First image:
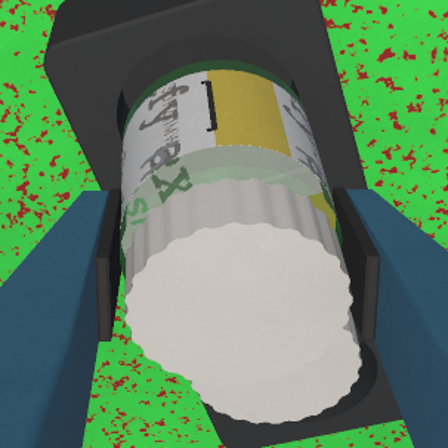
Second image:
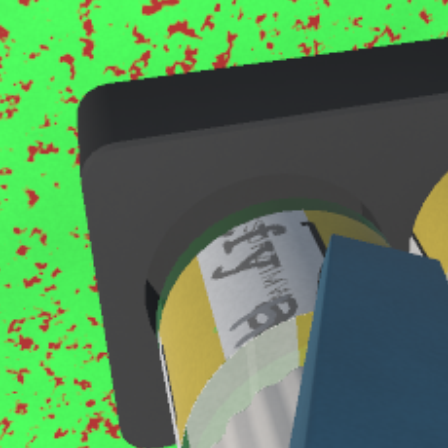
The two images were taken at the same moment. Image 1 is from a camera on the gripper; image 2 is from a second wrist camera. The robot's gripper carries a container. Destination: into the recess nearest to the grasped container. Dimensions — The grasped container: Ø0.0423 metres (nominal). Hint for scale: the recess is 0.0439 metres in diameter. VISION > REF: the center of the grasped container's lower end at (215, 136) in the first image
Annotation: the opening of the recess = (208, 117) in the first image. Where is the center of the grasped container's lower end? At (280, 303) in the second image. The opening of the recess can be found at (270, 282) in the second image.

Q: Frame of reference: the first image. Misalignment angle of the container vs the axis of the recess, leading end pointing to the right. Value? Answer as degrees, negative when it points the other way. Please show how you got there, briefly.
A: Leading end at (215, 136)
50 mm back along its center line: (236, 291)
If it were straight, that would be at (225, 290)
The difference has a component of 10.3 px to the right
At about 5.55 px/mm, that's 10.3 / 5.55 = 1.9 mm
Its back end leans asin(1.9 / 50) = 2° that way, so its leading end points to the left
=> -2
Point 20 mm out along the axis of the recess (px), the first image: (211, 167)
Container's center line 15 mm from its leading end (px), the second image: (300, 355)
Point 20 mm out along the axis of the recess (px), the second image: (293, 352)
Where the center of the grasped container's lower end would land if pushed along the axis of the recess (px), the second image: (271, 276)
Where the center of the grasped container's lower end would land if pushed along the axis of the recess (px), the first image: (214, 117)
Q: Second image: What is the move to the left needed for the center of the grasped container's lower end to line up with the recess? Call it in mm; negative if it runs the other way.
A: 0.5
